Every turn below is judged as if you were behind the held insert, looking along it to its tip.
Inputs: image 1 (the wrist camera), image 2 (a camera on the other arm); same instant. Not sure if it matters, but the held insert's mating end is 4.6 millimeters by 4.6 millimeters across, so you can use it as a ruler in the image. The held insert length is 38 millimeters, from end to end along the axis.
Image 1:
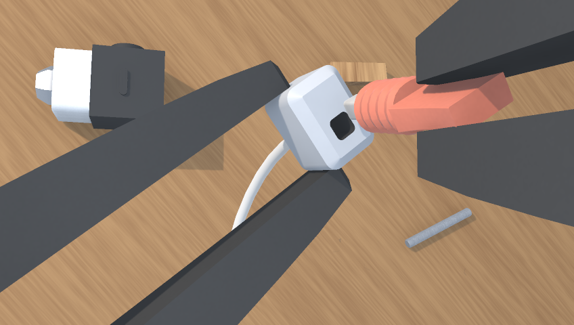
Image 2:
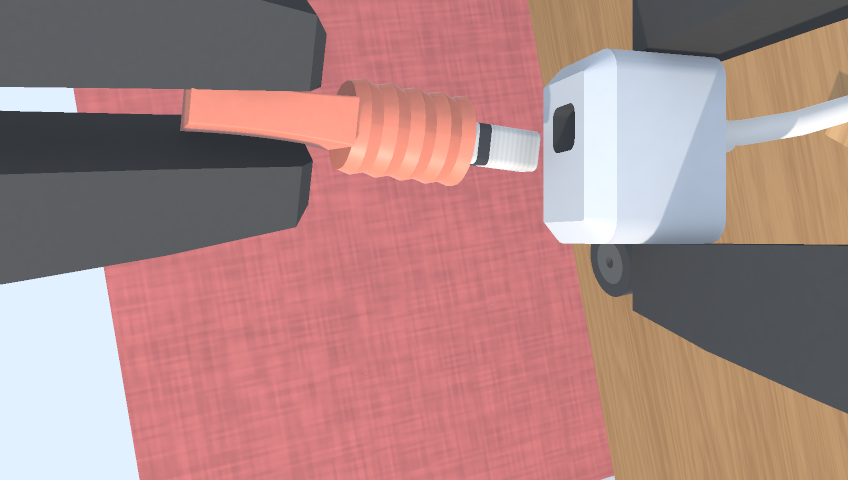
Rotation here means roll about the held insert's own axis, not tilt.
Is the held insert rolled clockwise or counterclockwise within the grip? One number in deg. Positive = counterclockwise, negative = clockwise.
30
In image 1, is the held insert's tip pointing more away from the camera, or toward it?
Away
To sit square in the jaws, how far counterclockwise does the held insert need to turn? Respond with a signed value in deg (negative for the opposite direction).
-30
